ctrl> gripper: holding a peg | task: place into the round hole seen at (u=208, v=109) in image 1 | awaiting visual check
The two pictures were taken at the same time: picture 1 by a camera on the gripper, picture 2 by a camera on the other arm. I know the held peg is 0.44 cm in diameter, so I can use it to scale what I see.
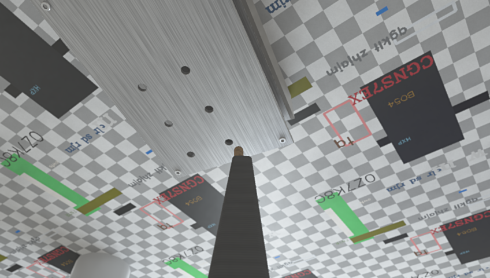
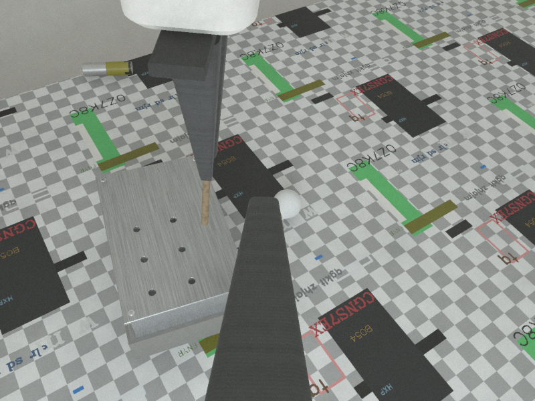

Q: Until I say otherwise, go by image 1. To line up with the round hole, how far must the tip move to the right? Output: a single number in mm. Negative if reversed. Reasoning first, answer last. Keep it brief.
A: Tip at x=238, y=149, round hole at x=208, y=109
Gap along the axis ≈ 31.9 mm
Pushed straight in, it lands at x=240, y=110
Its miss has a component of 31.1 px to the right
Scale that way ≈ 1.85 px/mm
Offset = 31.1 / 1.85 = 16.8 mm
Answer: -16.8
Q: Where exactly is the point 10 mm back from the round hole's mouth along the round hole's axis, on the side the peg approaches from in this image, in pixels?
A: x=207, y=120
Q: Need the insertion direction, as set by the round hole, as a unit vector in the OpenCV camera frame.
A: [0.01, -0.65, 0.76]
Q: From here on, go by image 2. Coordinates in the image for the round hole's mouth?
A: x=182, y=249
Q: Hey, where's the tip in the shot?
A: x=204, y=223
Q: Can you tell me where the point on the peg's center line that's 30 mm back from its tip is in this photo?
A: x=206, y=182
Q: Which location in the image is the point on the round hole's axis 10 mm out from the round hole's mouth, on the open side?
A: x=180, y=240
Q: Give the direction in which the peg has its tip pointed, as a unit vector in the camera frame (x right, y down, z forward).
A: [-0.10, 0.85, 0.52]
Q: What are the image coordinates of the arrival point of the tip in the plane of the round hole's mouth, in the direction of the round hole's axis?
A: x=207, y=251
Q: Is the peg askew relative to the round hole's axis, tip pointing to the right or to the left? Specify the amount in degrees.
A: left, 7°
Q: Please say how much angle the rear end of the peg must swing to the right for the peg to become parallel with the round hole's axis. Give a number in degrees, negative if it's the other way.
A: -7
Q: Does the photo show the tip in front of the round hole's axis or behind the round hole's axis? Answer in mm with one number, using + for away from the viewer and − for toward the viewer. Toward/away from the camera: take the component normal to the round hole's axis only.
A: -4.6
